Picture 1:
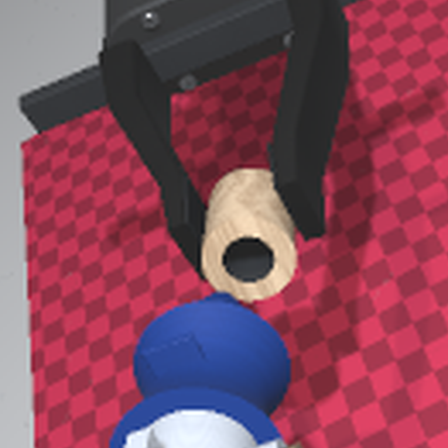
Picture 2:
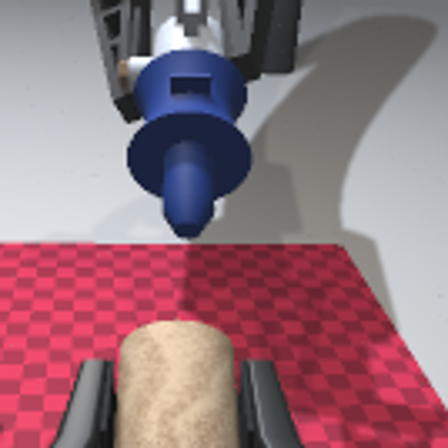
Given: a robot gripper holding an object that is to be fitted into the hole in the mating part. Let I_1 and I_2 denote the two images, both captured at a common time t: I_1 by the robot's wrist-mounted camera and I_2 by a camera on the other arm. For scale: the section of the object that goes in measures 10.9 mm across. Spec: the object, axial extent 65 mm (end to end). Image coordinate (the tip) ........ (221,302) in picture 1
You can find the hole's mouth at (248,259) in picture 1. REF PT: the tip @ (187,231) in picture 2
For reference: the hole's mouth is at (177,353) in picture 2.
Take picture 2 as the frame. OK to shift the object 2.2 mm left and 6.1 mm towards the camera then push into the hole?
No. That move goes the wrong way. Move the object 2.2 mm left and 6.1 mm away from the camera. Then push it straight in.
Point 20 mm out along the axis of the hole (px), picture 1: (245,311)
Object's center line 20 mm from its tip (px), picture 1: (212,367)
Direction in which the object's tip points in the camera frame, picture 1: [0.03, -0.37, 0.93]
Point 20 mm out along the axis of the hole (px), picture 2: (177,267)
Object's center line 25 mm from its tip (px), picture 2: (189,147)
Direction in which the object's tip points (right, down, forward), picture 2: [-0.03, 0.69, -0.72]
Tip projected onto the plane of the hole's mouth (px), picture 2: (189,334)
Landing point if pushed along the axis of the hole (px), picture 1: (228,240)
